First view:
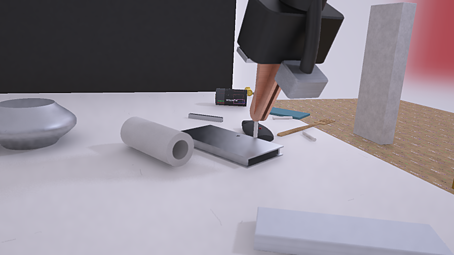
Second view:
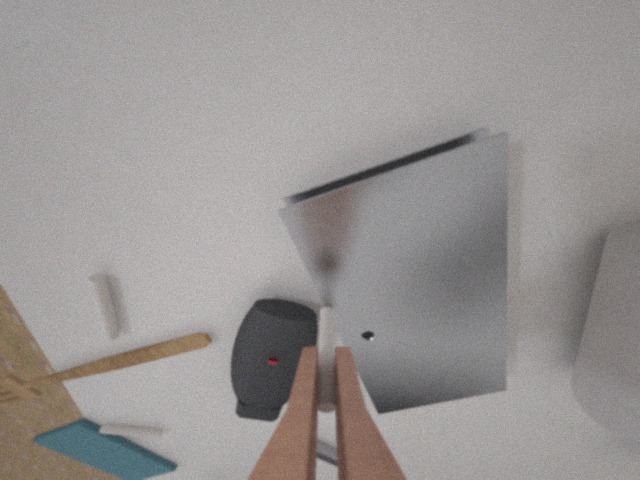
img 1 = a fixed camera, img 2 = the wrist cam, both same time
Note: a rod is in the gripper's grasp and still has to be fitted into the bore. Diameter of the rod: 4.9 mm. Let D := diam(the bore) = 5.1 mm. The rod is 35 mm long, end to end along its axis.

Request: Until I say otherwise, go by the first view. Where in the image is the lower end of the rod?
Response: (255, 137)

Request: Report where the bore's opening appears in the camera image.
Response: (237, 135)

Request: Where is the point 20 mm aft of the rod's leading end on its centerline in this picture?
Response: (256, 121)

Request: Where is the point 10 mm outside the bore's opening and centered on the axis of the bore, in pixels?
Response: (238, 128)

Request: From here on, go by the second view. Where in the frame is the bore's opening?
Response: (367, 336)

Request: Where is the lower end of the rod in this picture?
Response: (326, 311)

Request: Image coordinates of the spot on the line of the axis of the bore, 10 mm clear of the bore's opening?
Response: (371, 357)

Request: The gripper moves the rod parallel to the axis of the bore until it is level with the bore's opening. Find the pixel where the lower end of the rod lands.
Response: (326, 310)

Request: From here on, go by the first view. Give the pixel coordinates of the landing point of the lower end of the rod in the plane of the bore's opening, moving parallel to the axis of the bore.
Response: (255, 137)

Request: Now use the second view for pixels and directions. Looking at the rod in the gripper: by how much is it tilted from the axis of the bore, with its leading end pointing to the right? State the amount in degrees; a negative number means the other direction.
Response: 0

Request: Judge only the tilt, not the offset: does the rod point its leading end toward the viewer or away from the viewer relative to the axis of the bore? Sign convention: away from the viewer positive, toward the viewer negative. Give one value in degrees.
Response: +1

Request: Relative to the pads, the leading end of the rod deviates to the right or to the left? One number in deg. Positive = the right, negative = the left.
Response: 0

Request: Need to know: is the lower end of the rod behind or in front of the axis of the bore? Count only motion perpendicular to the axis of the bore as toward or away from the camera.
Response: In front

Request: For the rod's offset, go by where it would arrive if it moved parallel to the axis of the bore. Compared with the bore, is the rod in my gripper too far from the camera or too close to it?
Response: It's too close to the camera.

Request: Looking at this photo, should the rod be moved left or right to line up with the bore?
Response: It should be moved right.

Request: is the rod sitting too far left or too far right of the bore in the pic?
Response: too far left
